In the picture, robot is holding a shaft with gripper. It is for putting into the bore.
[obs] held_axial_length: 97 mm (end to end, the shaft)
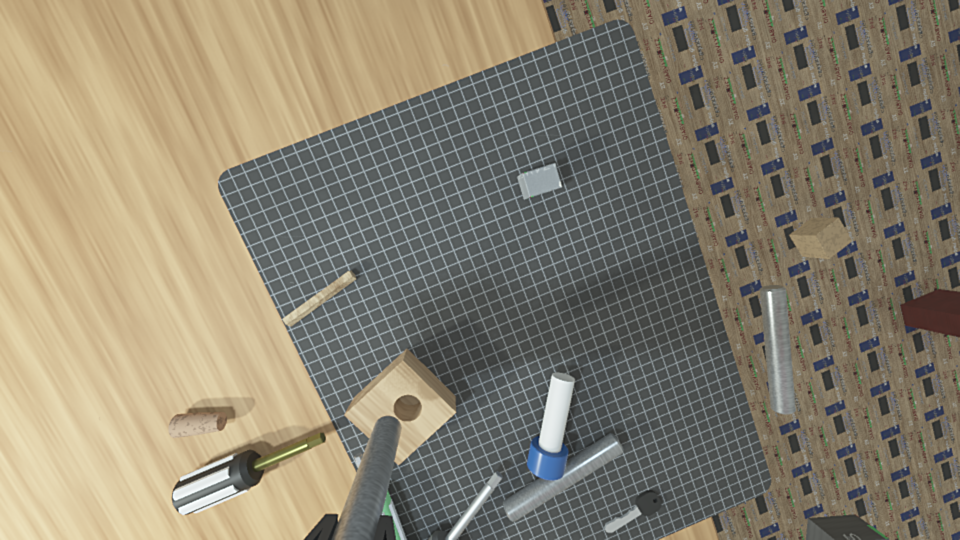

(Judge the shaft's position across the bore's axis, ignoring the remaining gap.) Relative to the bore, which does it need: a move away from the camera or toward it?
away
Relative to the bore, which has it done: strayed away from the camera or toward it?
toward
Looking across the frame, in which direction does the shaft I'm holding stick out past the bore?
To the left.
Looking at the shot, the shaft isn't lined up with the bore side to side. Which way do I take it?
Right
